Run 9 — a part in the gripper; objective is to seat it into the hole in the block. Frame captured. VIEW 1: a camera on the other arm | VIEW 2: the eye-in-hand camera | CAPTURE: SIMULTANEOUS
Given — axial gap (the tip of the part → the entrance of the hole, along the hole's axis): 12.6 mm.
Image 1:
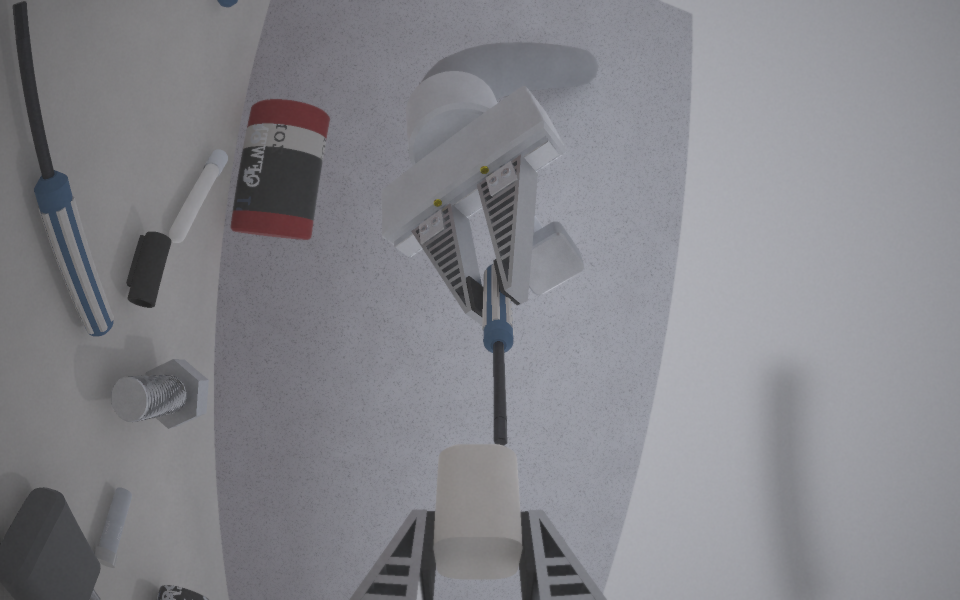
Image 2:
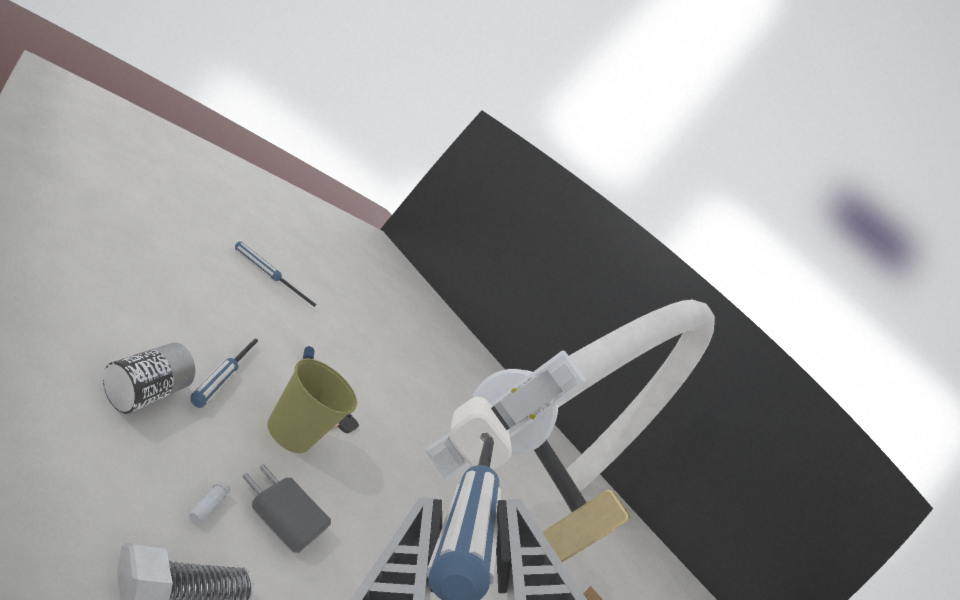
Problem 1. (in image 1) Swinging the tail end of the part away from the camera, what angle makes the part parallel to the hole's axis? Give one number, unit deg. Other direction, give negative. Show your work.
Tip at (500, 442)
50 mm back along its center line: (498, 352)
If it were straight, that would be at (496, 337)
The difference has a component of 14.0 px away from the camera
At about 1.89 px/mm, that's 14.0 / 1.89 = 7.4 mm
Its tail end leans asin(7.4 / 50) = 9° that way, so its tip points towards the camera
Final answer: -9

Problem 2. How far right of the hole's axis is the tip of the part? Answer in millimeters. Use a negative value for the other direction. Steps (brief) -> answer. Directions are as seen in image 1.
Tip at (500, 442), hole at (490, 473)
Gap along the axis ≈ 12.6 mm
Pushed straight in, it lands at (501, 476)
Its miss has a component of 11.2 px right
Scale that way ≈ 3.4 px/mm
Offset = 11.2 / 3.4 = 3.3 mm
Final answer: 3.3

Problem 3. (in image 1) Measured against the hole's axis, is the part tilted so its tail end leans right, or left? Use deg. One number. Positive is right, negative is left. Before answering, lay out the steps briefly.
Tip at (500, 442)
50 mm back along its center line: (498, 352)
If it were straight, that would be at (496, 337)
The difference has a component of 2.2 px right
At about 2.56 px/mm, that's 2.2 / 2.56 = 0.9 mm
Its tail end leans asin(0.9 / 50) = 1° that way, so its tip points left
Final answer: 1

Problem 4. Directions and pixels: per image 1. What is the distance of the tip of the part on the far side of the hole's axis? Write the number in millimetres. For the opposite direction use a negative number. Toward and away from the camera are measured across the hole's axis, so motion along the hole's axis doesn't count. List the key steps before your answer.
Image 1: tip at (500, 442), hole at (490, 473)
Image 2: tip at (489, 440), hole at (485, 437)
Let g be the gap along the axis, d the offset away from image 1's camera, and s the offset to the right in image 1
s ≈ 3.3 mm
In image 1 it looks 9.6 mm out along the axis: 0.84 g - 0.54 d + 0.01 s = 9.6
In image 2 it looks 1.5 mm out along the axis: 0.36 g - 0.79 d - 0.5 s = 1.5
Solving: g = 12.5 mm, d = 1.7 mm
Final answer: 1.7

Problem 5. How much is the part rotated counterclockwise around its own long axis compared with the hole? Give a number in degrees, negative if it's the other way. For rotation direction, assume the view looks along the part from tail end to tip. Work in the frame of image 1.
-18

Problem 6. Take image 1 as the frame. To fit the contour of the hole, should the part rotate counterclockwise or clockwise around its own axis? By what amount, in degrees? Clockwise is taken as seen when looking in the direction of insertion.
18° counterclockwise

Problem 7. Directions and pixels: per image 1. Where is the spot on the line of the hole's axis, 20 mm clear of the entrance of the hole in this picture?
(489, 421)

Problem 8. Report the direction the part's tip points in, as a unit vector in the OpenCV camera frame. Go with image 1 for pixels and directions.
[-0.02, 0.48, -0.88]

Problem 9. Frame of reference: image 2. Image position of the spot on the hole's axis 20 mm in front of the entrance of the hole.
(485, 454)

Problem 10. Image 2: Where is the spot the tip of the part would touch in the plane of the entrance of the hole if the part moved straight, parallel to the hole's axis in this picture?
(488, 431)
